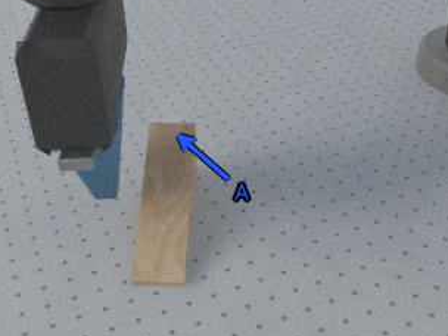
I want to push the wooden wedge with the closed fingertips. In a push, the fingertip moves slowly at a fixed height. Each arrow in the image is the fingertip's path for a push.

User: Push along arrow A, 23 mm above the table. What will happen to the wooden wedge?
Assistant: It slides, and turns counterclockwise by about 20° (seen from above).
